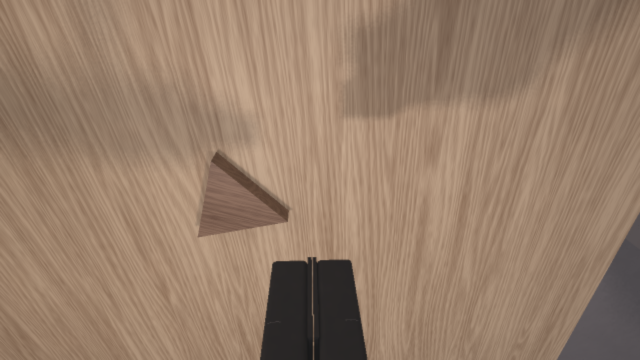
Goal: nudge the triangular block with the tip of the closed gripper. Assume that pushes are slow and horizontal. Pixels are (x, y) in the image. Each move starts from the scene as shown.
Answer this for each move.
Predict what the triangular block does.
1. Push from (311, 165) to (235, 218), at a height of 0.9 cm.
It slides, and turns clockwise by about 50° (seen from above).
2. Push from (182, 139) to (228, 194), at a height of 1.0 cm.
It slides, and turns clockwise by about 40° (seen from above).
